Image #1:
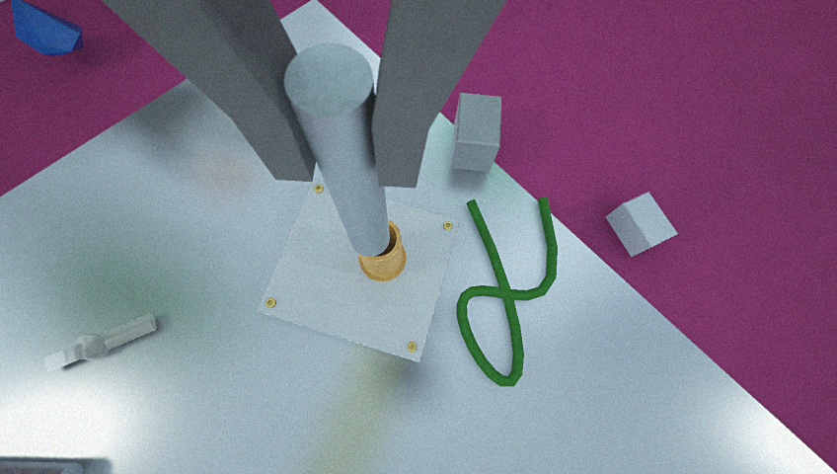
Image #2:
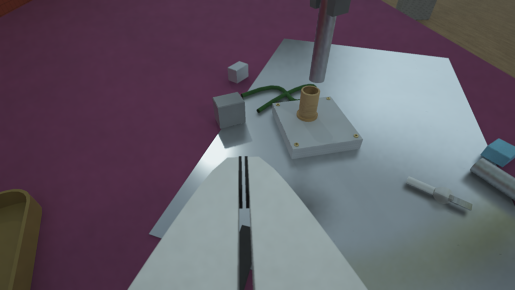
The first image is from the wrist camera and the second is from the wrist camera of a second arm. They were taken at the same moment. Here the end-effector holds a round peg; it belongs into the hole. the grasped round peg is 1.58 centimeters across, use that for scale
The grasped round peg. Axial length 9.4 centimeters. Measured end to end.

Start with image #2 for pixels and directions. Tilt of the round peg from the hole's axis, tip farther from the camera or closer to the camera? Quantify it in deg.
1.3 degrees closer

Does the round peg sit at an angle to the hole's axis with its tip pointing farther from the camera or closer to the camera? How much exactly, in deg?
1.3 degrees closer
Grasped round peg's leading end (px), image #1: [370, 237]
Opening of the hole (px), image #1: [378, 238]
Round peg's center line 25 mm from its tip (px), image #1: [364, 215]
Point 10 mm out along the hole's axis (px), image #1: [376, 230]
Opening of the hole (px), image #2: [310, 90]
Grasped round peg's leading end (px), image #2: [316, 79]
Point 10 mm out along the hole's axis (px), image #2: [312, 81]
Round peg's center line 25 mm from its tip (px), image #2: [320, 55]
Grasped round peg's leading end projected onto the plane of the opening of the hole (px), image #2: [314, 90]
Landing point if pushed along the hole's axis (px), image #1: [372, 247]

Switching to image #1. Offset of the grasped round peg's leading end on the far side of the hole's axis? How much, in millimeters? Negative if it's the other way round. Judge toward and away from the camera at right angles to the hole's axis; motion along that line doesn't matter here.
-3.2

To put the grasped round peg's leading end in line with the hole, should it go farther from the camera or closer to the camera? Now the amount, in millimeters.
3.2 mm farther
